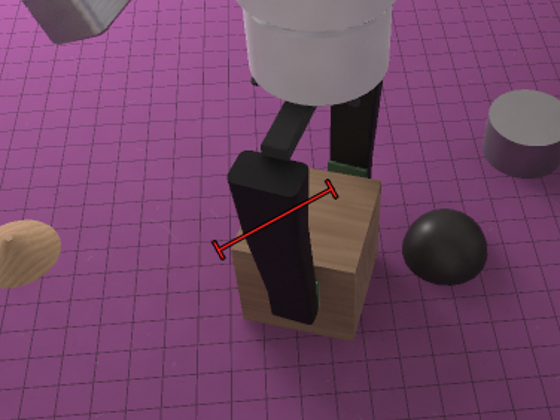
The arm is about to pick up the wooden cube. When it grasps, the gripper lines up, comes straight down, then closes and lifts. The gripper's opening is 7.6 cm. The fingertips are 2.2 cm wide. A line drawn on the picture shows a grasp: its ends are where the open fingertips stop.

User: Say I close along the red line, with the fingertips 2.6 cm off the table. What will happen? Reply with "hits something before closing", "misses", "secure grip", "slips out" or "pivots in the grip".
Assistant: slips out
